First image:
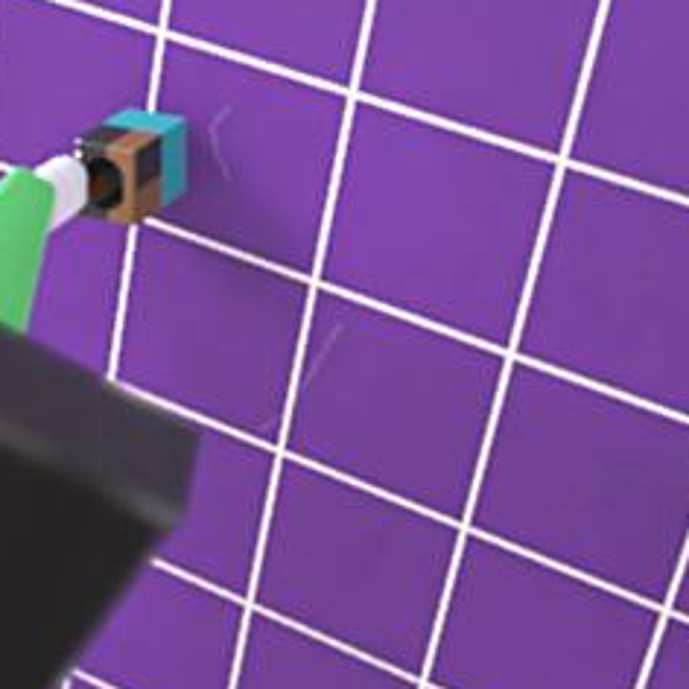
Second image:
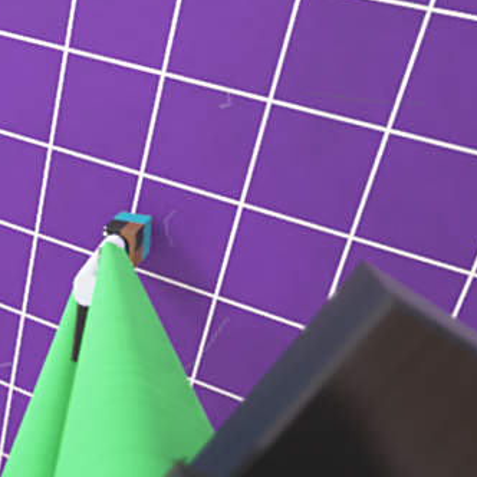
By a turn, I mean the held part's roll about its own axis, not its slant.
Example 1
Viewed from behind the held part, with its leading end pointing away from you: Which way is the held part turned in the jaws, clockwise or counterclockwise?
counterclockwise

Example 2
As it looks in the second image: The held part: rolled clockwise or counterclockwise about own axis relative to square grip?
counterclockwise

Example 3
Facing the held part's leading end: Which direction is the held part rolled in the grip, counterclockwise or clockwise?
clockwise

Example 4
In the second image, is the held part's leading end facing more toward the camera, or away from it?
away

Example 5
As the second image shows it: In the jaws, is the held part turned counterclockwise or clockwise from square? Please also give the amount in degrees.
31° counterclockwise

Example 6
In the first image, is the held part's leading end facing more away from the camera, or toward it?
away
